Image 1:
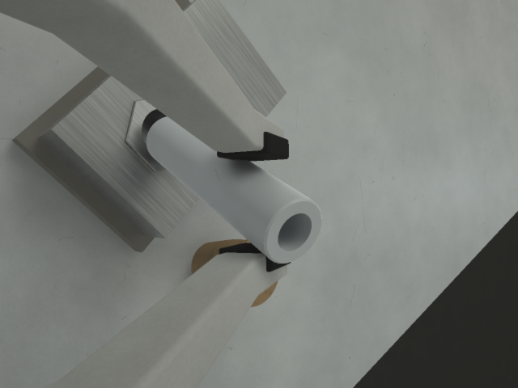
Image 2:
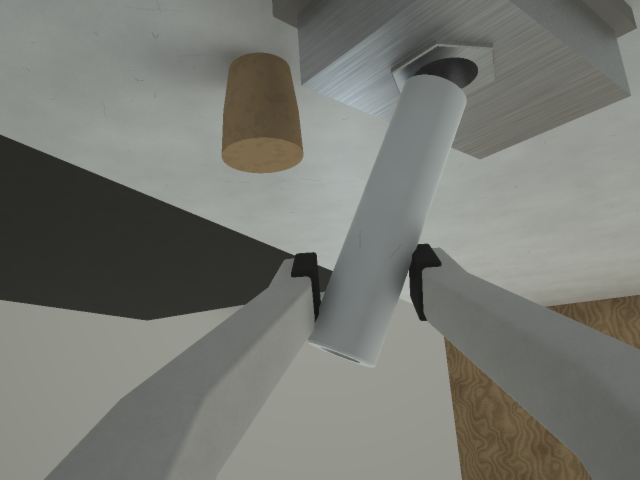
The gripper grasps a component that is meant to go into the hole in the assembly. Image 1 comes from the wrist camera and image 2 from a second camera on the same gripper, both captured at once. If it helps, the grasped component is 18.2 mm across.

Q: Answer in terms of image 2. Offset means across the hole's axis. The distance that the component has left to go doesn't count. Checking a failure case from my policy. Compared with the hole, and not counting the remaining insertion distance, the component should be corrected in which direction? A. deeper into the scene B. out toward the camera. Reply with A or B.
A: A

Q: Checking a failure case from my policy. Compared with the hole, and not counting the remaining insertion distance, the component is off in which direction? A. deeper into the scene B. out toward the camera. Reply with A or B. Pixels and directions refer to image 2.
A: B

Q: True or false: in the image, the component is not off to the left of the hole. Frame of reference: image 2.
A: False

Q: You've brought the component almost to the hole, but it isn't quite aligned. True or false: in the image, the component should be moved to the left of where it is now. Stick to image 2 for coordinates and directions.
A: False

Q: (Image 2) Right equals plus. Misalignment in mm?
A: -3.4 mm

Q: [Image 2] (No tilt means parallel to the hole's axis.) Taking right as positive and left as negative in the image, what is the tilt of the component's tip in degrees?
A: 23.8°

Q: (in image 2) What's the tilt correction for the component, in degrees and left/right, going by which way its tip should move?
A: 23.8° left

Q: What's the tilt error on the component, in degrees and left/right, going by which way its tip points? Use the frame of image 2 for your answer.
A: 23.8° right
